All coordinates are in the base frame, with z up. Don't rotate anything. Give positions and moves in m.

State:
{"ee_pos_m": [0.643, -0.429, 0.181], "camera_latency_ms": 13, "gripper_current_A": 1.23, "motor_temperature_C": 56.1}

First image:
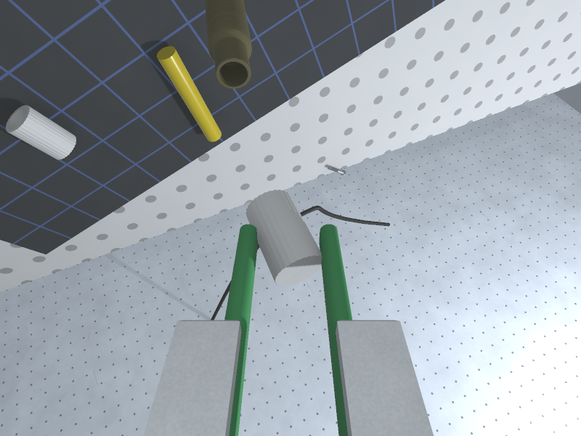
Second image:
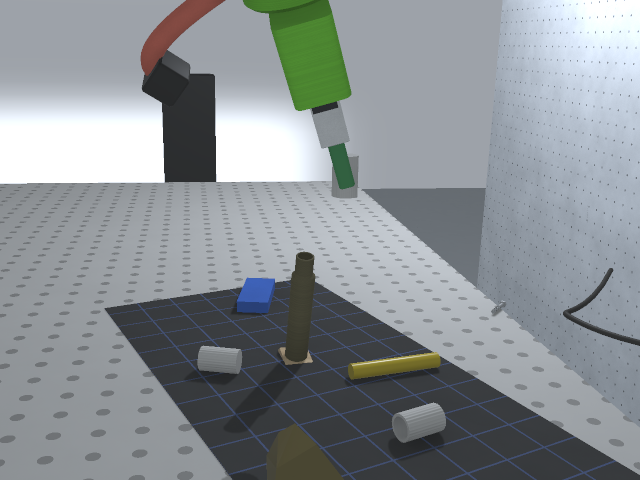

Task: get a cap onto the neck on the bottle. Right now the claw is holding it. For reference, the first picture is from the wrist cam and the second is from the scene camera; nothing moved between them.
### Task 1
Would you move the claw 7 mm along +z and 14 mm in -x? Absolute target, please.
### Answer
[0.629, -0.429, 0.188]
